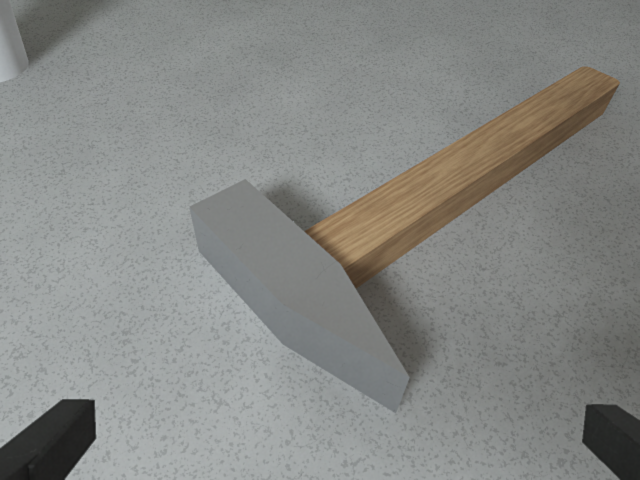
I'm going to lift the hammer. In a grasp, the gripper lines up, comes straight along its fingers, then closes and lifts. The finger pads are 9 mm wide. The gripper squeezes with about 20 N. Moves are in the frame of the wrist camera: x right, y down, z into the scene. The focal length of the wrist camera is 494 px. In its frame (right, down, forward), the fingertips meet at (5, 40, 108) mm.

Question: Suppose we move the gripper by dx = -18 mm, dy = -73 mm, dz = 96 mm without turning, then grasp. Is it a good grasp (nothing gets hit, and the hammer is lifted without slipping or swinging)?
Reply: No.
